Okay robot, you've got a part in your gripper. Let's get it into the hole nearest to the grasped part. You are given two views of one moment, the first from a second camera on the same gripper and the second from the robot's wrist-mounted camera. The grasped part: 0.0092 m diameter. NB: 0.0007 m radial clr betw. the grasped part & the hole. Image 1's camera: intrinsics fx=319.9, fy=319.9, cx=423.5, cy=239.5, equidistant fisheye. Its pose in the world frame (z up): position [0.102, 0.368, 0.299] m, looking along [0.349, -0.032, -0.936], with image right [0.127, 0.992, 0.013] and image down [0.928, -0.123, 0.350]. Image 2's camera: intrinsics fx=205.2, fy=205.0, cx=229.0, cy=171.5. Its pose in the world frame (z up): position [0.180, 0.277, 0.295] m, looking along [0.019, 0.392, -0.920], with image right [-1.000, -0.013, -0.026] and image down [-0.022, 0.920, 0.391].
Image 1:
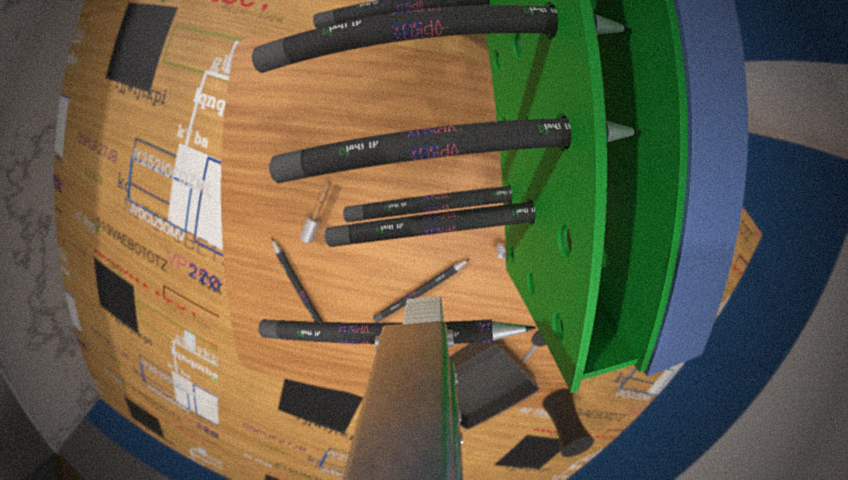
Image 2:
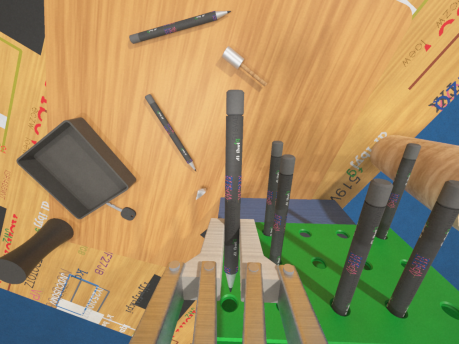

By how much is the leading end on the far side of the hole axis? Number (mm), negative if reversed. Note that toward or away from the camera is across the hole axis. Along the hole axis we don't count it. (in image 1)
1
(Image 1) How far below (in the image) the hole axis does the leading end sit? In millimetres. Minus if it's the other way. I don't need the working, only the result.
-1
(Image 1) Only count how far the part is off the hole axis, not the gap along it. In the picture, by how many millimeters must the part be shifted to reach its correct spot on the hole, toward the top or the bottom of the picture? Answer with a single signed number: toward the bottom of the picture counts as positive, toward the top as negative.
+1 mm
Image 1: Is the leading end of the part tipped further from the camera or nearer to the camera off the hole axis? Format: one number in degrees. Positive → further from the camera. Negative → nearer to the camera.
-6
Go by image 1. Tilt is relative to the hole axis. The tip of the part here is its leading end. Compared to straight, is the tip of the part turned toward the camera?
Yes
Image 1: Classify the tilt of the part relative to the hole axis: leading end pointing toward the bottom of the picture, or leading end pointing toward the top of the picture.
Down
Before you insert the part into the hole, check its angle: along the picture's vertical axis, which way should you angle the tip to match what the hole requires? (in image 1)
Up
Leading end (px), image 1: [535, 327]
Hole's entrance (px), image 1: [557, 327]
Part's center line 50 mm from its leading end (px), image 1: [411, 333]
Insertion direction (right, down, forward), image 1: [0.99, -0.12, -0.03]
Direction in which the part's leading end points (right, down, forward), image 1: [0.98, -0.07, -0.17]
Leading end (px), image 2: [230, 291]
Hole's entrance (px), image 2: [229, 302]
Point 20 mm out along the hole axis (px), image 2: [229, 281]
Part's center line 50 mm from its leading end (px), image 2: [232, 223]
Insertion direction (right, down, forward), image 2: [-0.01, 0.92, 0.39]
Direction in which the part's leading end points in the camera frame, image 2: [-0.02, 0.97, 0.25]
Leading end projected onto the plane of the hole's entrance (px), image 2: [230, 300]
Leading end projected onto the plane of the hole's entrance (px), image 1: [556, 323]
